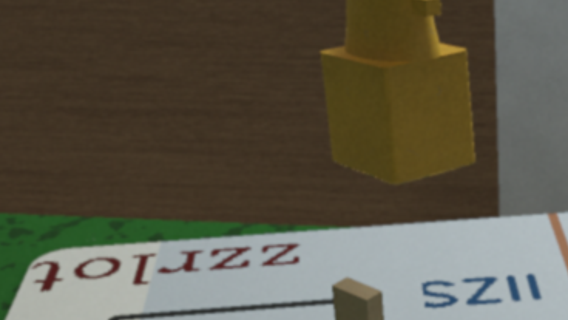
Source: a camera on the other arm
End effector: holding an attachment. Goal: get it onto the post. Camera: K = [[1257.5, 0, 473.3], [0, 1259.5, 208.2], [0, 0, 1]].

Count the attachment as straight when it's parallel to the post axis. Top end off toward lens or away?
away
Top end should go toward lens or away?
toward
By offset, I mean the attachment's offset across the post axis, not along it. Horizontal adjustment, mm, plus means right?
-8.2 mm
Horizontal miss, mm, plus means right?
8.2 mm
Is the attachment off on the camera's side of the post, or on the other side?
the other side
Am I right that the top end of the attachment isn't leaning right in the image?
Yes
